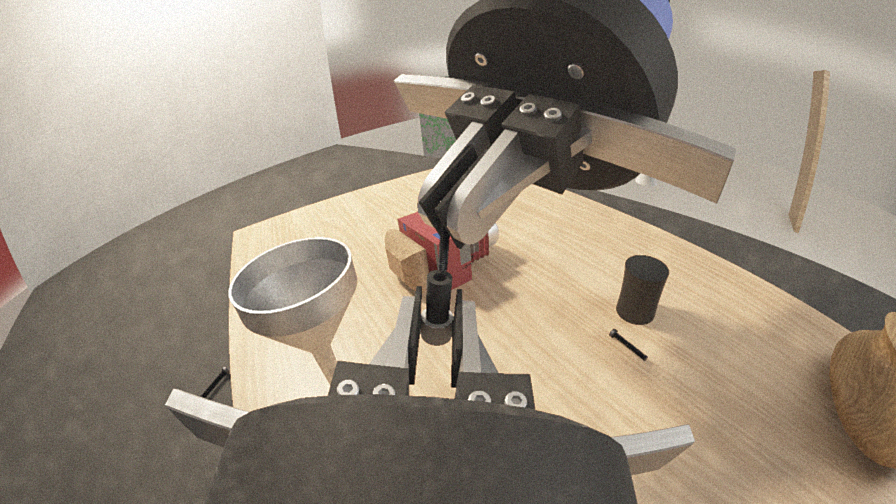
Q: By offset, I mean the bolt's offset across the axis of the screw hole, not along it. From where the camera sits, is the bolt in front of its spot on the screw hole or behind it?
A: behind
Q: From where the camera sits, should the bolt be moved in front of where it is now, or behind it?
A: in front
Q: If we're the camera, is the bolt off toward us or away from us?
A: away from us
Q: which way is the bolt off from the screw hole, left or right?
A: right
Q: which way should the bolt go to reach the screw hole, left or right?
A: left
